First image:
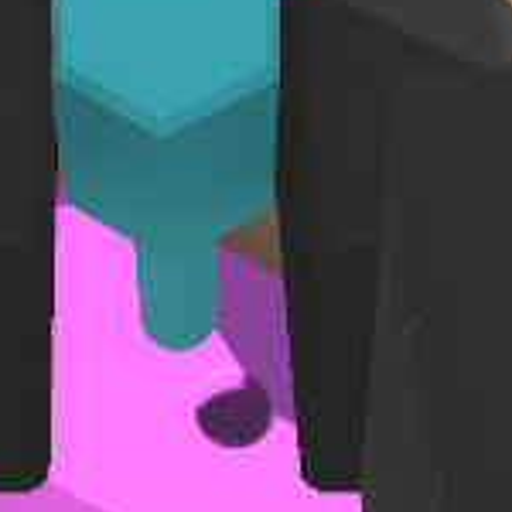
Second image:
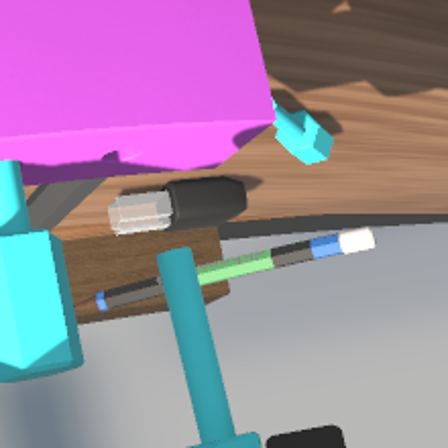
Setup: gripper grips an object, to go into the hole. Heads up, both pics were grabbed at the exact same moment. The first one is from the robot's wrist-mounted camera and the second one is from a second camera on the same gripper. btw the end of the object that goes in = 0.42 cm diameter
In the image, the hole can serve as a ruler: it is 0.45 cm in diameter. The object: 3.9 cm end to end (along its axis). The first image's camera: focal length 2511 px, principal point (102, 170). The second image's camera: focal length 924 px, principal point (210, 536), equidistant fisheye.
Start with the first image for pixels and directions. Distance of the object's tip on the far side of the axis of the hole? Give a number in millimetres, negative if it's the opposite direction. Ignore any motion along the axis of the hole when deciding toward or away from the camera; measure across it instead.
0.9
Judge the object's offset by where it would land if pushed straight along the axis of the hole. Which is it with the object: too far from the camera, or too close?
Too far from the camera, 0.9 mm.
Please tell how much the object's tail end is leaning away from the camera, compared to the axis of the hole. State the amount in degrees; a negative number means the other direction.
-0.5
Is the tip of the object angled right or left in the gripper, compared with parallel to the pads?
Right
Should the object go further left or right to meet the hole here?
right
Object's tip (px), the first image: (178, 314)
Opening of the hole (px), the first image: (233, 408)
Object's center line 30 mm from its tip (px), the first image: (168, 95)
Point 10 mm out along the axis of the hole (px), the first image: (241, 356)
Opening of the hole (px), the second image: (121, 155)
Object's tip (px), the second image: (173, 252)
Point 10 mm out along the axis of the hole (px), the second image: (137, 233)
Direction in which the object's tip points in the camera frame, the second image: [-0.23, -0.97, -0.11]
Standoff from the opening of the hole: 13.0 mm
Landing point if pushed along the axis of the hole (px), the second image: (153, 151)
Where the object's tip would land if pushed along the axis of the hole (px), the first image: (172, 385)
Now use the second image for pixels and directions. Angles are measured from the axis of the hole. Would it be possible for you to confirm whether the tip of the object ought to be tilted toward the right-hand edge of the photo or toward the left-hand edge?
It ought to be tilted toward the right-hand edge.
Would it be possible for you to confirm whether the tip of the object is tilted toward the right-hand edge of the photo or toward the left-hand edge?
It is tilted toward the left-hand edge.
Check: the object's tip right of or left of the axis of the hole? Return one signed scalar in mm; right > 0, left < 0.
3.7
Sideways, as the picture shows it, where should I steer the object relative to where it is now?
Further left
